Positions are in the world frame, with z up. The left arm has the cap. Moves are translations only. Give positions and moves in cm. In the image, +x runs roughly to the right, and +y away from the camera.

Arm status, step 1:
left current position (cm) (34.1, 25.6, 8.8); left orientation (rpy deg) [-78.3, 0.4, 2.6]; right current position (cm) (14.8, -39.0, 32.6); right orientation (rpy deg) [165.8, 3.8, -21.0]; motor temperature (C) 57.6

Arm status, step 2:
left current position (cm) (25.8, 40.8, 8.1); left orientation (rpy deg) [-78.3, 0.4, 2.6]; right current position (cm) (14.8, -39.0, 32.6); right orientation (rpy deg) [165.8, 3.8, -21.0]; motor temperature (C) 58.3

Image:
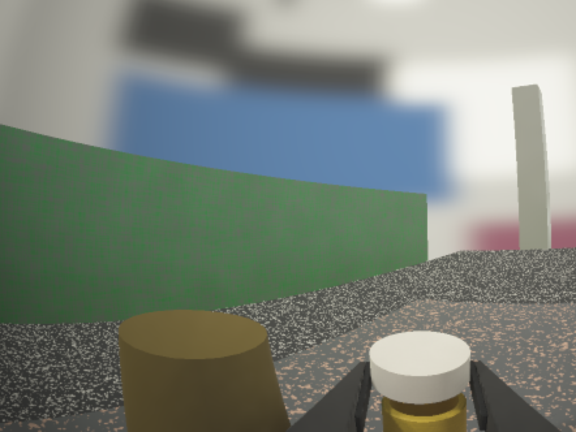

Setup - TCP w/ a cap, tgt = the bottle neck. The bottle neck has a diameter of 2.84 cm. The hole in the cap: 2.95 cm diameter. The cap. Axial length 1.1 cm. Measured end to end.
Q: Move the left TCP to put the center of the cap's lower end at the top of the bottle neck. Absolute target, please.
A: (25.9, 40.4, 7.4)

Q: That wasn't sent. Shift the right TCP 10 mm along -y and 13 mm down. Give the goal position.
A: (14.8, -40.0, 31.3)
